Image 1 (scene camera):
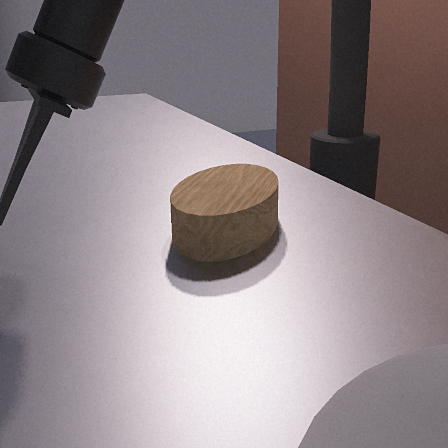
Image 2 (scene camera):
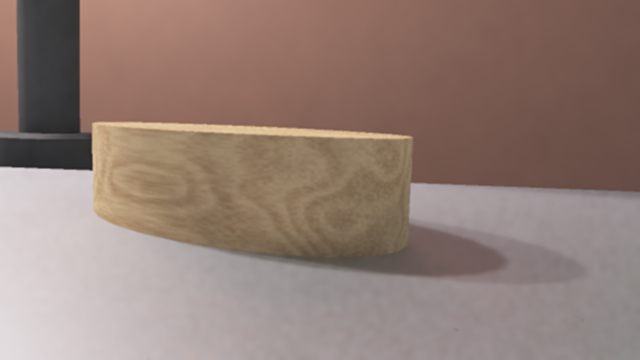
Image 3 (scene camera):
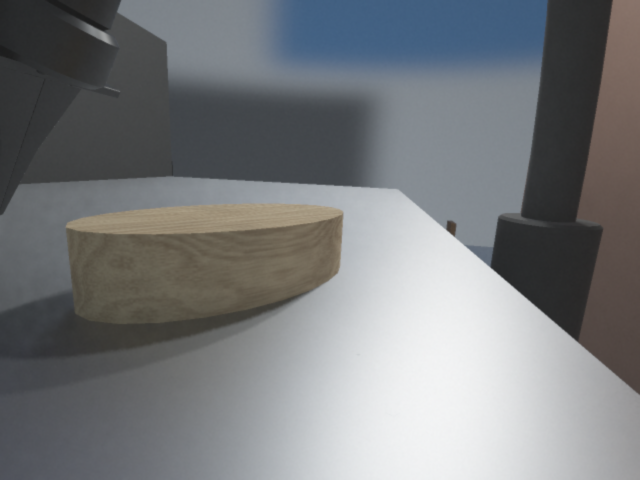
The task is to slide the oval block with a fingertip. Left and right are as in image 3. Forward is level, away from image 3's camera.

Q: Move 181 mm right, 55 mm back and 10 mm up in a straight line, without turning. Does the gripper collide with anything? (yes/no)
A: yes
